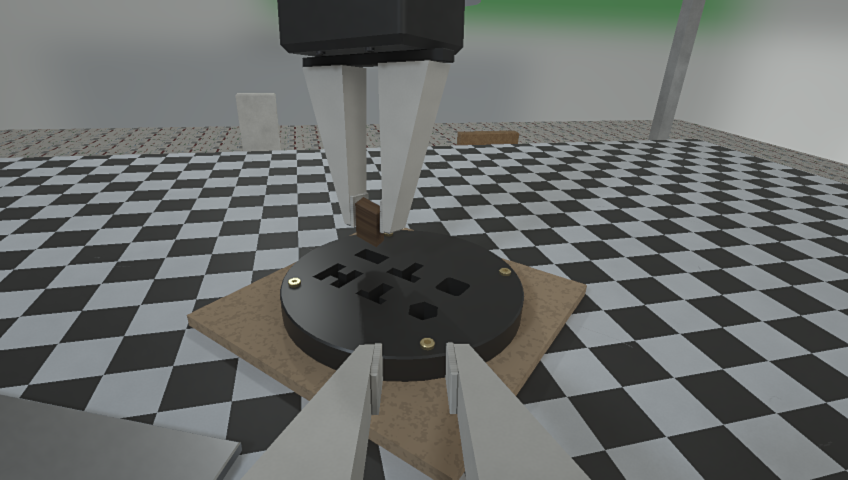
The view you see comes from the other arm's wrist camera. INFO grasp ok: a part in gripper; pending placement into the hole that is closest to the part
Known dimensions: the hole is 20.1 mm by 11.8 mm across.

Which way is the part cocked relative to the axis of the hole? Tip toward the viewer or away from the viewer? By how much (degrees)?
Away, 20°
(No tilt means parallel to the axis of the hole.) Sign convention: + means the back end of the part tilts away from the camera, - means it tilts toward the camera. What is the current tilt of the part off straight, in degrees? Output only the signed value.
-20
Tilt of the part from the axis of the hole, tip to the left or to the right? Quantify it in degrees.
0°
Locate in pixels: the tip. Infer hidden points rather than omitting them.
[370, 239]
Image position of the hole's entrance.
[371, 256]
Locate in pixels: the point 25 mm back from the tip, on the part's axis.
[369, 208]
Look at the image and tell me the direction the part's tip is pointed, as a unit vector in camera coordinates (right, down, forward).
[-0.08, 0.70, 0.71]
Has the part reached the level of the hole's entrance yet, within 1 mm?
No
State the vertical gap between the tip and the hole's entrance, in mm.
13.4 mm
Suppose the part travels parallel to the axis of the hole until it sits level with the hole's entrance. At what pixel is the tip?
[370, 258]
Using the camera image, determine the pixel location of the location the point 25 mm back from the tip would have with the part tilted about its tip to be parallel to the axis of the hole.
[369, 201]
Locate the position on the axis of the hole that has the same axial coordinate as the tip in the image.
[371, 237]
